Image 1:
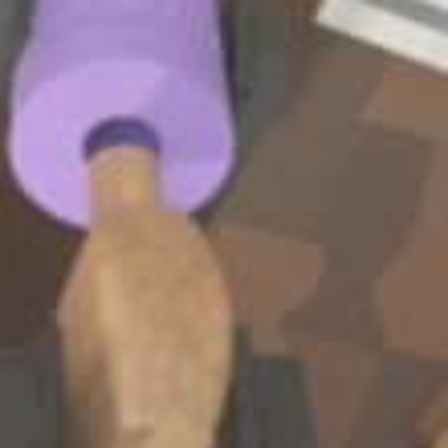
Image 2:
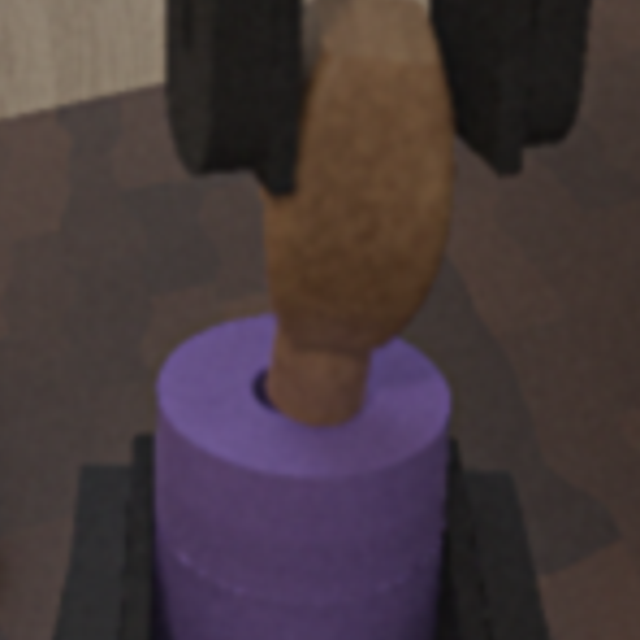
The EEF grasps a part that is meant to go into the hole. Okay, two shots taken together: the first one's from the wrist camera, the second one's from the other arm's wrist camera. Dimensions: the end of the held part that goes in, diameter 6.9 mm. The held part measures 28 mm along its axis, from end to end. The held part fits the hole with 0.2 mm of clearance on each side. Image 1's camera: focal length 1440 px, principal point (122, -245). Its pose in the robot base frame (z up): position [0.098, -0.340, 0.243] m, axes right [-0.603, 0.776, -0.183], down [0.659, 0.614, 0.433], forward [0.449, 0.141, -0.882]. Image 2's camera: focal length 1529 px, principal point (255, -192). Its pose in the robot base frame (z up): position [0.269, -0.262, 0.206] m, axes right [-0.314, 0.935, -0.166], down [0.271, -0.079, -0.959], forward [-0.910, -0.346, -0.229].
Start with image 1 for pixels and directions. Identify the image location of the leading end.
(122, 169)
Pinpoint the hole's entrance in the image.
(122, 147)
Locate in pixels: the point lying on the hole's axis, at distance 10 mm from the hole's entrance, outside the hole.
(125, 229)
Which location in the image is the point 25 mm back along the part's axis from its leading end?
(146, 428)
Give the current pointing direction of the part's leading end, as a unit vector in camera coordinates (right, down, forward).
[-0.07, -0.57, 0.82]
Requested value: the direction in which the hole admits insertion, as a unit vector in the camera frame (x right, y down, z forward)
[-0.03, -0.45, 0.89]
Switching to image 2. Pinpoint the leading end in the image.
(314, 395)
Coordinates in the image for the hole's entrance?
(303, 388)
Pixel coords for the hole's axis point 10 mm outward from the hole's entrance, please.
(309, 254)
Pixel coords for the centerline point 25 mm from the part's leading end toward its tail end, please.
(368, 66)
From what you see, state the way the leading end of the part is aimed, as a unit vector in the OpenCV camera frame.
[-0.13, 0.95, 0.29]
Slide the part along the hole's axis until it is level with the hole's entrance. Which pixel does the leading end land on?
(314, 403)
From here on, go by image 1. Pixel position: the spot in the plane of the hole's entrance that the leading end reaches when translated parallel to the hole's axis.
(122, 164)
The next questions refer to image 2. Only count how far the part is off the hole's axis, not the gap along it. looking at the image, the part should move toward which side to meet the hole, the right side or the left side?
the left side
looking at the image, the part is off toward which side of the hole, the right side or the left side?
the right side
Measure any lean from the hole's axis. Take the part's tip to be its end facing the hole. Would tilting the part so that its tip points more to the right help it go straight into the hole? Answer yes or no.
yes
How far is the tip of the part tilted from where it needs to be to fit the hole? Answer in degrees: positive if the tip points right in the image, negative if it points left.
-5.6°
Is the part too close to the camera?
Yes.
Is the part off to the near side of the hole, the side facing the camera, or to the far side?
near
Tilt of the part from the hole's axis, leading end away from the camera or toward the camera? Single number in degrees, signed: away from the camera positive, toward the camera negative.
+6.4
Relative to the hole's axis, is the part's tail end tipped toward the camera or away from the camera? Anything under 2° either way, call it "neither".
Toward
